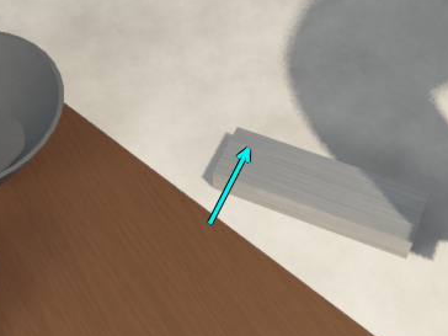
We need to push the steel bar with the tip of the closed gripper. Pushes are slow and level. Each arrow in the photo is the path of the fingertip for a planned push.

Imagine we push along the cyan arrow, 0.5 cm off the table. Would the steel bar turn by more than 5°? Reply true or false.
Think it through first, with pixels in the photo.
The push goes from (210, 222) to (247, 150).
In the photo, it goes mostly up.
The center of mass is at (318, 190). Projected to the push's height, it's at (317, 194).
The push's line passes left of the center of mass.
Pushing up, left of the center of mass, turns it clockwise.
Answer: true
